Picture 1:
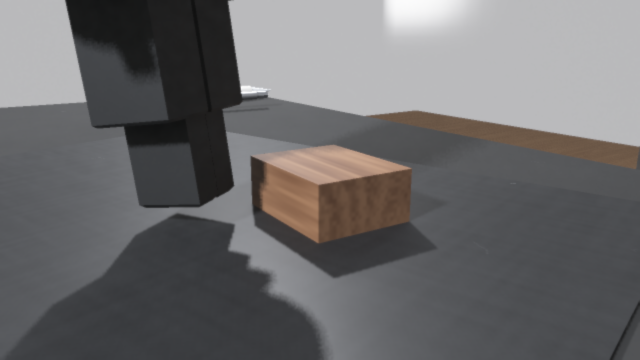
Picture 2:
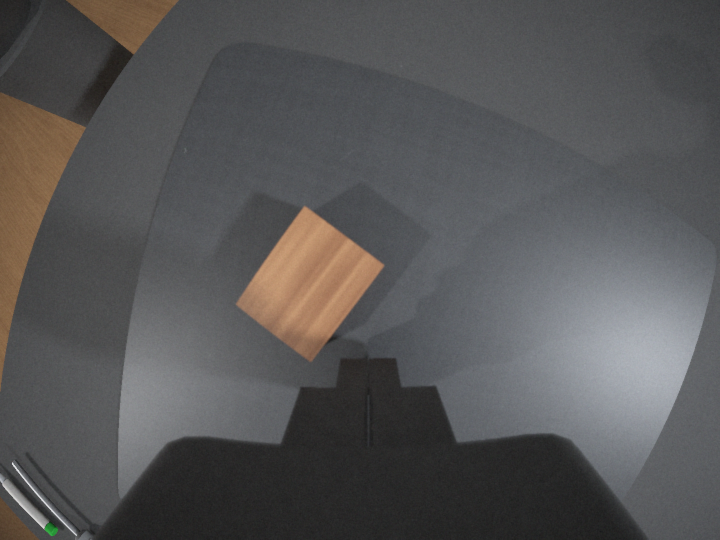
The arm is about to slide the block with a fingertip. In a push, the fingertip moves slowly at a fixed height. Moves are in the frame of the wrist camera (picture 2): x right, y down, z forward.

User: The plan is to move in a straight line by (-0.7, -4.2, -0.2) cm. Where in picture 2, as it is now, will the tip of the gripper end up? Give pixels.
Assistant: (349, 281)

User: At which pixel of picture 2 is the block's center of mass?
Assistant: (310, 283)

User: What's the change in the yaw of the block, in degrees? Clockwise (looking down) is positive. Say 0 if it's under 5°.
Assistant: -28
